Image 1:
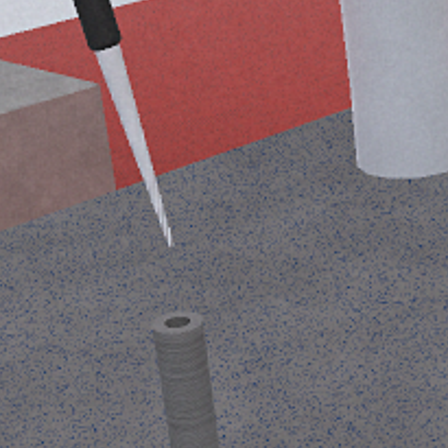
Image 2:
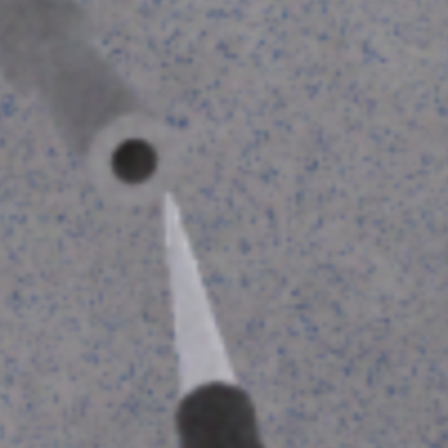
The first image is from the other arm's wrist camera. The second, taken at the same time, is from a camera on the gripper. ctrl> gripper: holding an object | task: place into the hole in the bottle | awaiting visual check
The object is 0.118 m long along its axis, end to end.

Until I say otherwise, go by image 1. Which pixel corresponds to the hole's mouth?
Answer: (177, 322)
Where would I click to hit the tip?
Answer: (171, 245)
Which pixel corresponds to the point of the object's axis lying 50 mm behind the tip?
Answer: (103, 36)
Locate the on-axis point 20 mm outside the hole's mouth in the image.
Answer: (166, 244)
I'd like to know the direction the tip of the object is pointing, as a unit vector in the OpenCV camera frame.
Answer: [0.29, 0.90, 0.32]
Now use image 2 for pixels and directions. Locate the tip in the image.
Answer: (166, 196)
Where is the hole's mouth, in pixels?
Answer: (134, 161)
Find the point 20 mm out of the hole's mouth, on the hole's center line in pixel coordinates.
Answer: (170, 208)
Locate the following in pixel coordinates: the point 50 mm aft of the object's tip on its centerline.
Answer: (216, 424)
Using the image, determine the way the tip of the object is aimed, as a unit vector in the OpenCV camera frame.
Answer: [-0.12, -0.55, 0.83]
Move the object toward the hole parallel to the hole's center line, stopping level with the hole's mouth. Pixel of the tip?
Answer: (132, 151)
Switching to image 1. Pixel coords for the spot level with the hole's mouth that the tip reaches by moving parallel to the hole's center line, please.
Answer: (181, 320)
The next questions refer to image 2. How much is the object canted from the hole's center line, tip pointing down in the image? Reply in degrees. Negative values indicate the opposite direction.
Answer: -8
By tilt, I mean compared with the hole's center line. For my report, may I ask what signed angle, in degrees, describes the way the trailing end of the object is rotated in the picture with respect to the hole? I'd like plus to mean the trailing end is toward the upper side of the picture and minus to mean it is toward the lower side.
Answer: -8°
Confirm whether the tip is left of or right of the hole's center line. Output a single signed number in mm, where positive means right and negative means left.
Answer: -0.2
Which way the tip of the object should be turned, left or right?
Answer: It should be turned to the left.
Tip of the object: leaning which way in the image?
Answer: Right
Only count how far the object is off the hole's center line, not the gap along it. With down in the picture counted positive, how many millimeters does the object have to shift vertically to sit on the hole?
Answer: 1.3 mm
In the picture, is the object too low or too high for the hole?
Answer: It's too high in the picture.
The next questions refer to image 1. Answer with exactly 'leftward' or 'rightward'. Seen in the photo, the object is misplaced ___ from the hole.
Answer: rightward
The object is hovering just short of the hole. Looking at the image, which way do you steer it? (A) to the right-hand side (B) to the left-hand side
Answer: B
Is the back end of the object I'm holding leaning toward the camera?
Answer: No.
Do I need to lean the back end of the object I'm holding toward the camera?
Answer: Yes.
